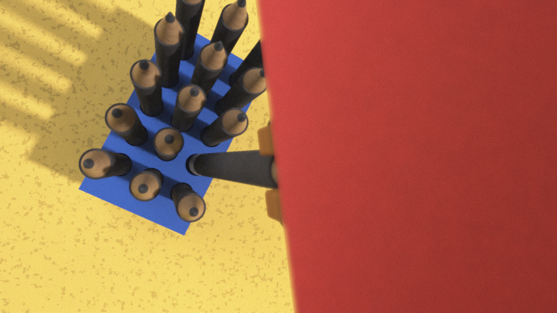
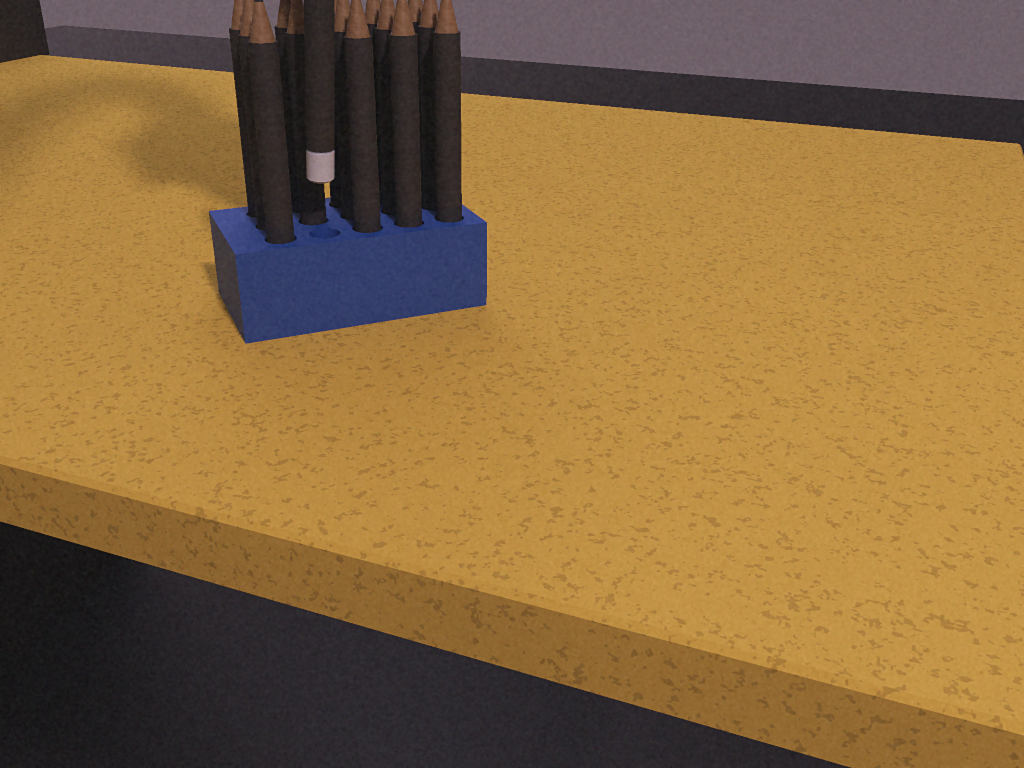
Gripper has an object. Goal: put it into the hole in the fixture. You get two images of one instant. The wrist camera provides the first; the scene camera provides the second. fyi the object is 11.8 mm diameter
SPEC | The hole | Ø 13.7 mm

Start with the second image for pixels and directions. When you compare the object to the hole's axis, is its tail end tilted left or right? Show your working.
Leading end at x=320, y=179
50 mm back along its center line: x=319, y=61
If it were straight, that would be at x=311, y=58
The difference has a component of 7.5 px right
At about 2.51 px/mm, that's 7.5 / 2.51 = 3.0 mm
Its tail end leans asin(3.0 / 50) = 3° that way, so its leading end points left
Answer: Right
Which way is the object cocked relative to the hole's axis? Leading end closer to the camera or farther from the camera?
Farther
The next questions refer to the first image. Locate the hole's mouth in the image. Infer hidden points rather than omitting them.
x=196, y=164
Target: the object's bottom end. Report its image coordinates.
x=199, y=164
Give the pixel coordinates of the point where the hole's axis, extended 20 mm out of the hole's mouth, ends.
x=199, y=164
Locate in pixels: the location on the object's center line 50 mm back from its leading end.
x=222, y=165
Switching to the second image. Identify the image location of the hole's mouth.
x=324, y=233
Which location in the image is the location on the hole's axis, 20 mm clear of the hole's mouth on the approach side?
x=321, y=188
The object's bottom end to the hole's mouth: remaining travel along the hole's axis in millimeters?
24.1 mm
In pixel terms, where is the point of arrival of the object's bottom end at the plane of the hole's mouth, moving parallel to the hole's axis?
x=324, y=233
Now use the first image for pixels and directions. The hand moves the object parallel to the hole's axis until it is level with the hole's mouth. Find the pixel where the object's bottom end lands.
x=196, y=164
